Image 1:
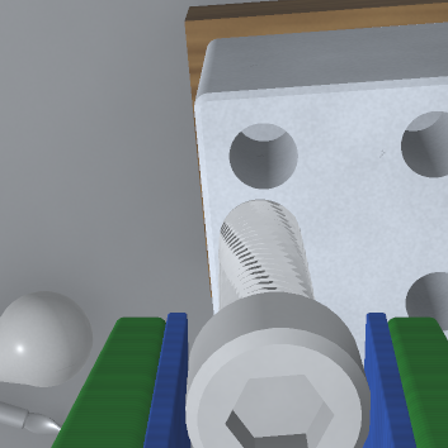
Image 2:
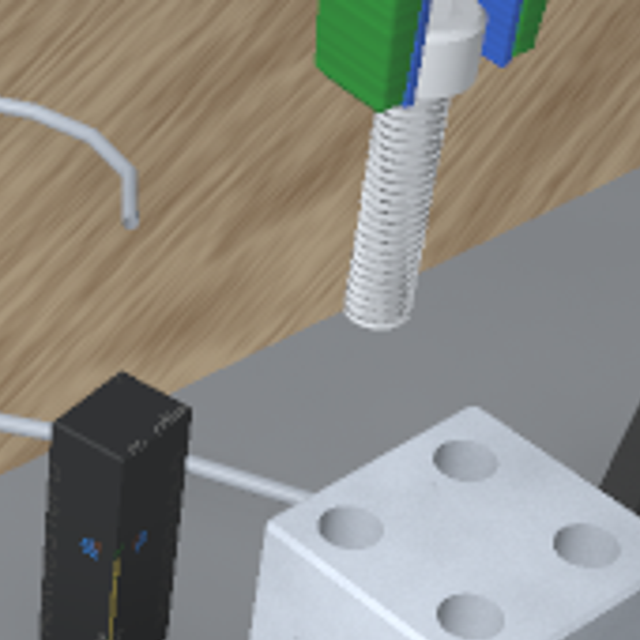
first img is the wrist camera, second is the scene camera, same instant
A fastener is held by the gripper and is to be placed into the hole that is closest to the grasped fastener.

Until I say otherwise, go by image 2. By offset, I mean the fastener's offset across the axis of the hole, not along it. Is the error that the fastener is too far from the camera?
Yes

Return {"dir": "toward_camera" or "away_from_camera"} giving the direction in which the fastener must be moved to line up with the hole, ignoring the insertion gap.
{"dir": "toward_camera"}

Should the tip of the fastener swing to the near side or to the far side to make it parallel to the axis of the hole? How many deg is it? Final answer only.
3° to the far side

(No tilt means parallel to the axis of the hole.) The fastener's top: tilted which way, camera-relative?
Away from the camera.
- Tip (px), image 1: [259, 237]
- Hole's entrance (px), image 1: [263, 156]
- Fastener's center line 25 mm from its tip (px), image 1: [266, 300]
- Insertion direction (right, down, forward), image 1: [0.00, -0.38, 0.92]
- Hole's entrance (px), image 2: [350, 527]
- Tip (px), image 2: [376, 312]
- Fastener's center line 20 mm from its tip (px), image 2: [394, 212]
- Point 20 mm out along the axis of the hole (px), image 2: [365, 445]
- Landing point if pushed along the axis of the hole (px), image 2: [340, 521]
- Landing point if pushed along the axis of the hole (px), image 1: [260, 143]
